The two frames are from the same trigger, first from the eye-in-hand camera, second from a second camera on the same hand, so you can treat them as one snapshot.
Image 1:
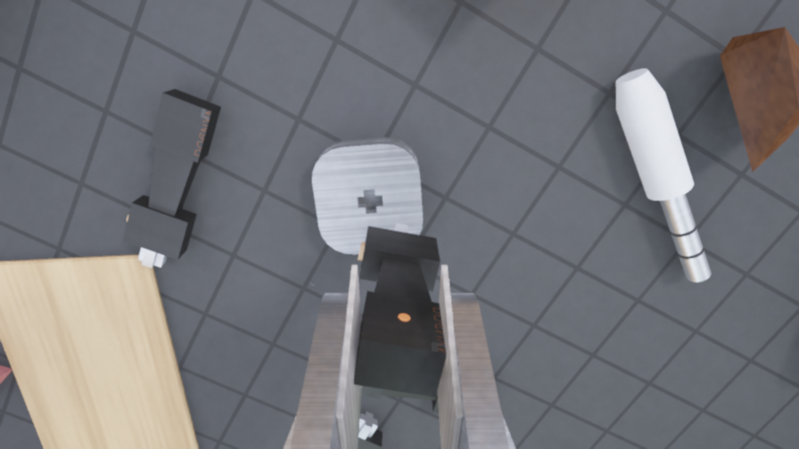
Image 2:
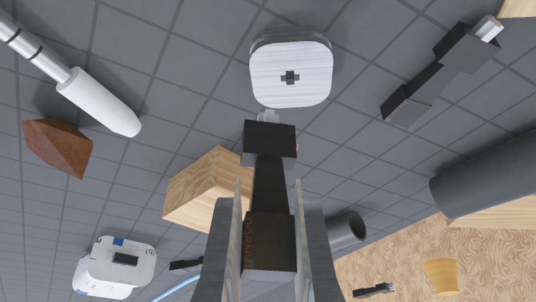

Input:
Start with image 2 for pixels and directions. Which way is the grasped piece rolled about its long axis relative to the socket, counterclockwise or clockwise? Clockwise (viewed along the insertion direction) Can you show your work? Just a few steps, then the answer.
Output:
Across its leading end, its midline runs from (257, 114) to (278, 117)
Matched to the socket, that would run from (257, 116) to (278, 115)
So it's rolled about 16° clockwise
Answer: Clockwise
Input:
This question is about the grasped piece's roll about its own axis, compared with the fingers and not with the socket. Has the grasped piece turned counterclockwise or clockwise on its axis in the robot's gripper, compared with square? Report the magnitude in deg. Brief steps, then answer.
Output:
Across its leading end, its midline runs from (257, 114) to (278, 117)
Square in the fingers, that would run from (257, 116) to (278, 116)
So it's rolled about 11° clockwise
Answer: 11° clockwise
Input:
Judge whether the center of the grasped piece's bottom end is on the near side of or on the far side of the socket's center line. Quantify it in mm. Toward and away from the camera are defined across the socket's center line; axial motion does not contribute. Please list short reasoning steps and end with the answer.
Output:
Image 2: leading end at (268, 116), socket at (290, 77)
Image 1: leading end at (399, 236), socket at (370, 201)
Let g be the gap along the axis, d the offset away from image 2's camera, and s the offset to the right in image 2
s ≈ -7.7 mm
In image 2 it looks 11.3 mm out along the axis: 0.68 g + 0.74 d + 0.03 s = 11.3
In image 1 it looks 6.9 mm out along the axis: 0.33 g - 0.92 d + 0.2 s = 6.9
Solving: g = 19.4 mm, d = -2.2 mm
Answer: 2.2 mm to the near side
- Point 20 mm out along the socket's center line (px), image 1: (365, 229)
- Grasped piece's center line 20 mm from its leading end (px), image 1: (399, 276)
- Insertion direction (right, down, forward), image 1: [0.00, -0.37, 0.93]
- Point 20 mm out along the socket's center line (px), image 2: (292, 121)
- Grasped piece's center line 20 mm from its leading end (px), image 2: (268, 169)
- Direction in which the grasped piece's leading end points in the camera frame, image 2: [0.00, -0.81, 0.58]
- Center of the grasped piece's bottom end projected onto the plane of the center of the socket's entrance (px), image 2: (268, 73)
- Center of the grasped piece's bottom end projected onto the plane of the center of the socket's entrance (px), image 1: (399, 208)
